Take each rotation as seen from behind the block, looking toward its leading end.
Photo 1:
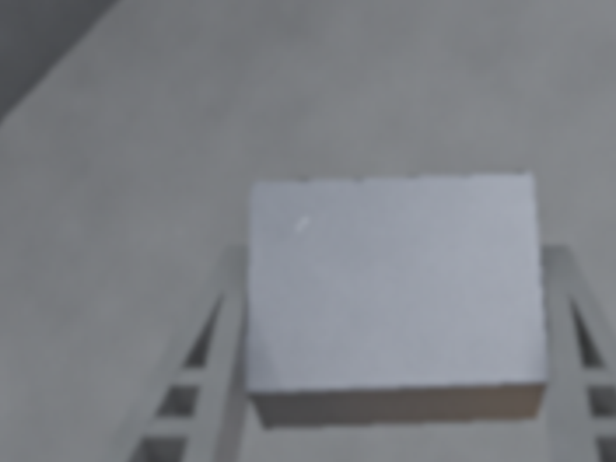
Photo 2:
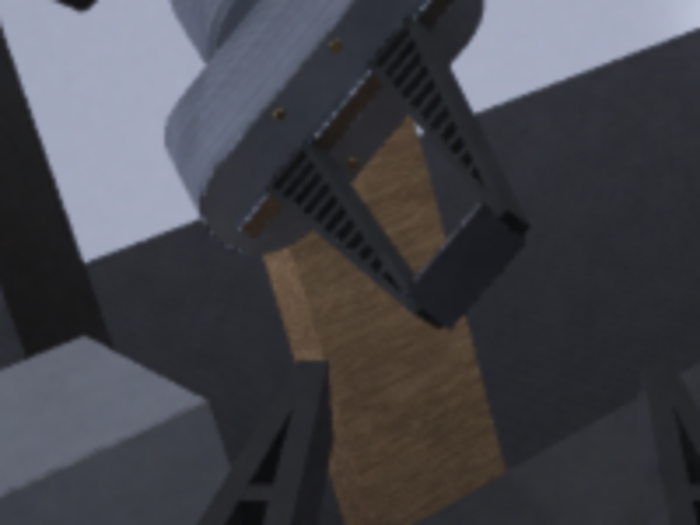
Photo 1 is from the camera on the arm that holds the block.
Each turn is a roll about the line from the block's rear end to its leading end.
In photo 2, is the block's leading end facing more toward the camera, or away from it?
toward

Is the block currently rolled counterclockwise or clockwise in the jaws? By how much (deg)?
0°

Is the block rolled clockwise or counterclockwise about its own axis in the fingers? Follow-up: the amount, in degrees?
0°
